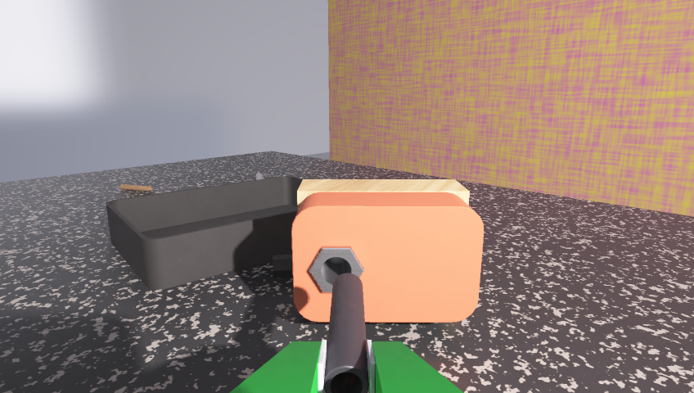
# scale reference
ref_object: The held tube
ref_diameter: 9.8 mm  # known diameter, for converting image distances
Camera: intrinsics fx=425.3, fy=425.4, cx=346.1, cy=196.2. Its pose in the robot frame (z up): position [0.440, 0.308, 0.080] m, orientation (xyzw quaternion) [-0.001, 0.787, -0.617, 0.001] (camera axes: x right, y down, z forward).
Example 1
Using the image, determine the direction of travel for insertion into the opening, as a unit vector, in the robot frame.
[0.00, -1.00, 0.00]

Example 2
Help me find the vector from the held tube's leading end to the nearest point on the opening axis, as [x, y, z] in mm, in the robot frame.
[4.6, 0.0, -8.6]

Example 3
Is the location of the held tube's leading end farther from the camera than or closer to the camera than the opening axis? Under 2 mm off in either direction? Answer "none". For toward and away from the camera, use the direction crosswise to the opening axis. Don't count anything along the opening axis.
Closer

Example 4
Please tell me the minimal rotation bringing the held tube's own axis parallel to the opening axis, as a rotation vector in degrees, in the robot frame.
[0, 0, 0]

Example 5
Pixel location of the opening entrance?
(336, 271)

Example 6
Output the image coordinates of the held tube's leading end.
(347, 287)

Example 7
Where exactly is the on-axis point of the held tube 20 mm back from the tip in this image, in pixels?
(347, 319)

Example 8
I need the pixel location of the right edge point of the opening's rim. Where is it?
(351, 271)

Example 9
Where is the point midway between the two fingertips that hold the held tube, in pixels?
(346, 358)

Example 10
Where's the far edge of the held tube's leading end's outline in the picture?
(347, 300)

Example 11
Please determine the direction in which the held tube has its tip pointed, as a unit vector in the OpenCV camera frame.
[0.01, -0.24, 0.97]

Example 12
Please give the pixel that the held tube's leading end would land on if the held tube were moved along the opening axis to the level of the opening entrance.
(347, 251)

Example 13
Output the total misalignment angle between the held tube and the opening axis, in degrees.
0.4
